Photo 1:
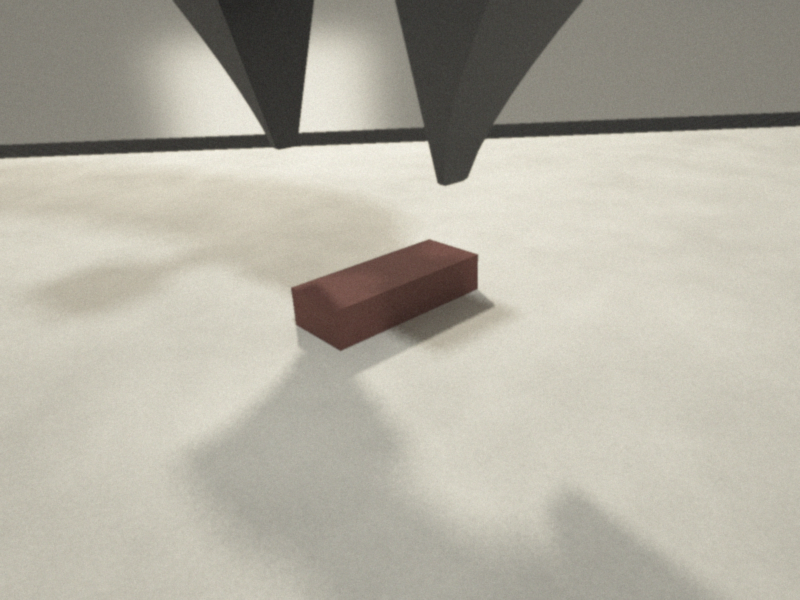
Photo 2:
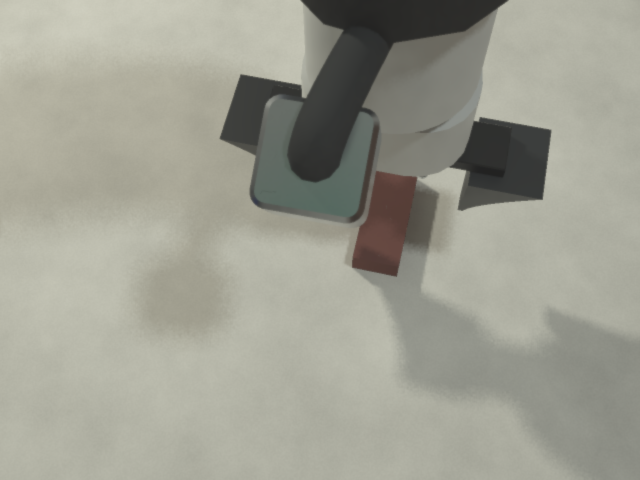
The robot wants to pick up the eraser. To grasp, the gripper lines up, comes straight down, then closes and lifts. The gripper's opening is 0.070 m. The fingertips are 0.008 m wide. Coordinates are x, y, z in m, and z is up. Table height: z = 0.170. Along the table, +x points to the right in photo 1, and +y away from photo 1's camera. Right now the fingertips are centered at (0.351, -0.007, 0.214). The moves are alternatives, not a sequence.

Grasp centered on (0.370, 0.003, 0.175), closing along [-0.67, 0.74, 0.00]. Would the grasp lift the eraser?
Yes.

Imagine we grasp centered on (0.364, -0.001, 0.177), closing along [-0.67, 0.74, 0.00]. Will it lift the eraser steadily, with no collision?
Yes

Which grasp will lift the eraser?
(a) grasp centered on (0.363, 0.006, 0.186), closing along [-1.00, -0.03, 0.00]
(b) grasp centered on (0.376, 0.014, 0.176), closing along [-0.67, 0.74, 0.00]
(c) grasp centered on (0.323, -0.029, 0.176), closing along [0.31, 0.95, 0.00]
(b)

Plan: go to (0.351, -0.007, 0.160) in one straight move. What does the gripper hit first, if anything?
The table

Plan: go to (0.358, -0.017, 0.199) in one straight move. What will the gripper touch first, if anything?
Nothing

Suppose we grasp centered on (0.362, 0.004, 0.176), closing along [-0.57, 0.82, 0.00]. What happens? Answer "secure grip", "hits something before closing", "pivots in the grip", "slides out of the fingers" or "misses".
secure grip

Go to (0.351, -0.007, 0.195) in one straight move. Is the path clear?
Yes

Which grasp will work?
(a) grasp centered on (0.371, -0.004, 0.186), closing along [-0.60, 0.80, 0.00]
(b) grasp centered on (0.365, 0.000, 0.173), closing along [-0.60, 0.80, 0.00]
(b)

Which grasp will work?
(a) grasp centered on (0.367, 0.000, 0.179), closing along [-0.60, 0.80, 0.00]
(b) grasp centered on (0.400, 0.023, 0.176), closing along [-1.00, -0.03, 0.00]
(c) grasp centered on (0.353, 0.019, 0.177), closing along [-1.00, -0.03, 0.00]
(a)
